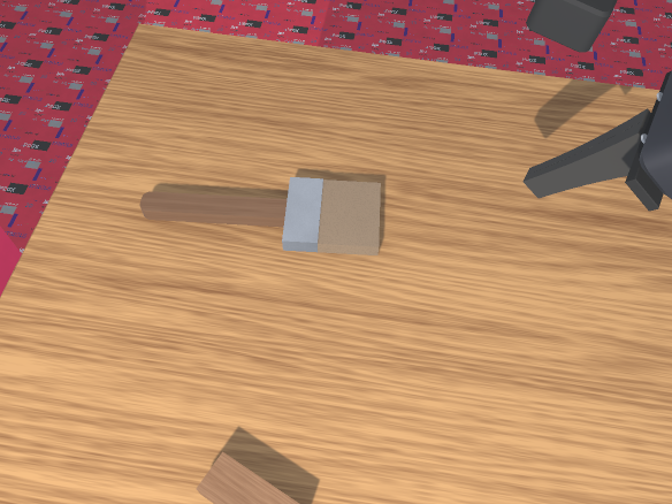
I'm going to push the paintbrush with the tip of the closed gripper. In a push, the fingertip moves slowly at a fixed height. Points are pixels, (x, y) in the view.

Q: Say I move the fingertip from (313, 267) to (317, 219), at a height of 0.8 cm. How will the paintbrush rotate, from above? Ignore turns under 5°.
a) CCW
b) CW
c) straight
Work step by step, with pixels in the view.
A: In the view, it goes mostly up.
The center of mass is at (290, 213).
The push's line passes right of the center of mass.
Pushing up, right of the center of mass, turns it counterclockwise.
Answer: a
